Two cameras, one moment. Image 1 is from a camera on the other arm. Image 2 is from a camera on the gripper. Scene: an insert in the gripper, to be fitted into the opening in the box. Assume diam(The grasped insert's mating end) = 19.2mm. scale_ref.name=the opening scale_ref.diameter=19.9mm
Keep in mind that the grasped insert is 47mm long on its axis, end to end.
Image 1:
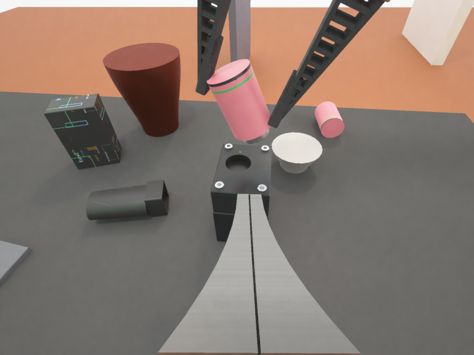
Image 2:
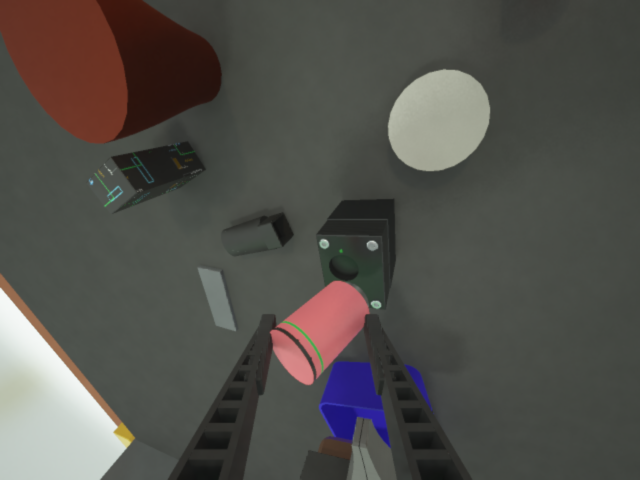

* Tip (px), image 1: [256, 135]
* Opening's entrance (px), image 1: [238, 162]
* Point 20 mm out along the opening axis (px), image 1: [237, 141]
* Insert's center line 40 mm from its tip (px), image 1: [232, 82]
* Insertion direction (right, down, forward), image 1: [0.03, 0.71, 0.70]
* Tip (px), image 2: [354, 297]
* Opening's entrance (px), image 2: [343, 268]
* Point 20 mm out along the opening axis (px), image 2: [334, 287]
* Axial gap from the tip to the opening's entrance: 26.7 mm
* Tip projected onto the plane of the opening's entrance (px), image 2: [364, 269]
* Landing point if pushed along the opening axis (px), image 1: [255, 164]
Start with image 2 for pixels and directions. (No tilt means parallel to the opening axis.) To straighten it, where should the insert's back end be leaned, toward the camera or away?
It should be leaned toward the camera.
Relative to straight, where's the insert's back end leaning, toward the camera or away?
It's leaning away from the camera.
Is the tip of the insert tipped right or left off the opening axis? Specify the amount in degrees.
Right, 20°
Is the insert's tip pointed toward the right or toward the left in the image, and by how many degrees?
Toward the right, 20°
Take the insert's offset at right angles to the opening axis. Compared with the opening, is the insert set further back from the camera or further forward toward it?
Further forward
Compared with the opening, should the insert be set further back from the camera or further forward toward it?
Further back
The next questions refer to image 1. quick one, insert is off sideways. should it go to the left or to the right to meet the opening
to the left
